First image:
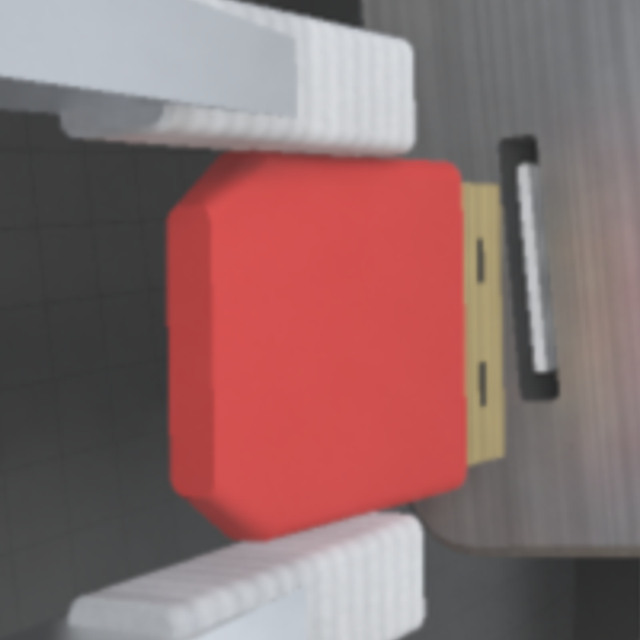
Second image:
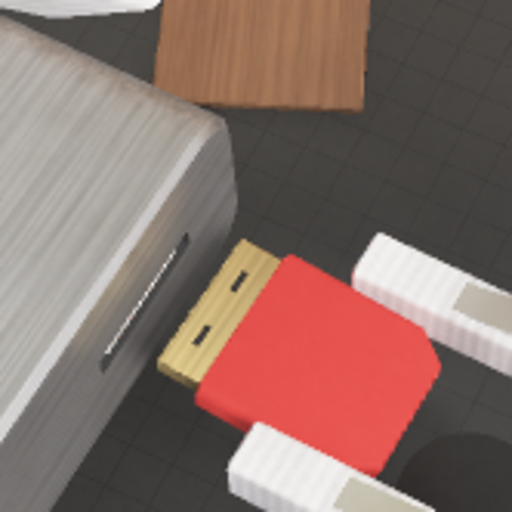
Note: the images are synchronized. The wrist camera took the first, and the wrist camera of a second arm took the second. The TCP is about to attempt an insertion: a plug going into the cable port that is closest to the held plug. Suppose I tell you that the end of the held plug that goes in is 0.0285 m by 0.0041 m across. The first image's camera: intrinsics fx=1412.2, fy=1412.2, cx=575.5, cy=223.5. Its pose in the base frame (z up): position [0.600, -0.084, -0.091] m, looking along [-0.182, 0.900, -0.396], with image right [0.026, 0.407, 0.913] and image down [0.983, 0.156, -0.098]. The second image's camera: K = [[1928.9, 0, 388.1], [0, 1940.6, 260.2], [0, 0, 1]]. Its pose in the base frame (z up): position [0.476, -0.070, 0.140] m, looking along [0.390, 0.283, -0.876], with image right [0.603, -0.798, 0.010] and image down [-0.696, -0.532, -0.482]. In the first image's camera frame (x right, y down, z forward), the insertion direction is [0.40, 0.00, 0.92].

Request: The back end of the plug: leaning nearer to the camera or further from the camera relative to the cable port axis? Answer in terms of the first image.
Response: Further
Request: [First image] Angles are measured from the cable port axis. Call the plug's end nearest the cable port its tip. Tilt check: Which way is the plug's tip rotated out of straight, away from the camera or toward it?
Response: The tip is rotated 7° toward the camera.
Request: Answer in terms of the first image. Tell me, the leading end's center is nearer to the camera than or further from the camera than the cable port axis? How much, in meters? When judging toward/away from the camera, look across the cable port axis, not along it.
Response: Further, 0.002 m
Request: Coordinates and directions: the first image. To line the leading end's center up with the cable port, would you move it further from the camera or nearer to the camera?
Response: Nearer
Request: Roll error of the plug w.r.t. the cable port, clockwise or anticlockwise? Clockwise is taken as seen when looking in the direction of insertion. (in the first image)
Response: Clockwise
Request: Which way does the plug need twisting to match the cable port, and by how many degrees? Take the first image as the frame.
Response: Counterclockwise, 4°
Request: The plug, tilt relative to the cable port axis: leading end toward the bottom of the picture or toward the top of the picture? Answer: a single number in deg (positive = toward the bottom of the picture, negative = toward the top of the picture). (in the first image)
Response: 1
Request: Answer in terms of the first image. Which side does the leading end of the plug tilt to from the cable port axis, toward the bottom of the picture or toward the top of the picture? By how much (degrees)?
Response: Down, 1 degree
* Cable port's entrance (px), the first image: [528, 268]
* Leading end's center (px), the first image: [486, 320]
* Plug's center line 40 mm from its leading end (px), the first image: [209, 349]
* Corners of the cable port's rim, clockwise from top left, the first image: [497, 138], [536, 133], [560, 400], [520, 402]
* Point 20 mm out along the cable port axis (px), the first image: [440, 274]
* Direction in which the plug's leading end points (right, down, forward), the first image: [0.51, 0.00, 0.86]
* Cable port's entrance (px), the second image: [145, 302]
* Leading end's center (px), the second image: [199, 302]
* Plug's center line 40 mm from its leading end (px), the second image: [399, 415]
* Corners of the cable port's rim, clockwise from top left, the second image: [187, 230], [190, 244], [102, 375], [98, 363]
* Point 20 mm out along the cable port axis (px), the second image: [245, 351]
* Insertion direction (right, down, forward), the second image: [-0.88, -0.42, 0.22]
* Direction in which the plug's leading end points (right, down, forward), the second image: [-0.87, -0.48, 0.12]
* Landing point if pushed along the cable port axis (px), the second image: [161, 283]
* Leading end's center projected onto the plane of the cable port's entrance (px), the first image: [518, 315]
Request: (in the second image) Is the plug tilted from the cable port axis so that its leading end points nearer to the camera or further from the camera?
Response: Nearer
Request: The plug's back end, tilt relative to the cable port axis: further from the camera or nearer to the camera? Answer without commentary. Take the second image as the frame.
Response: Further
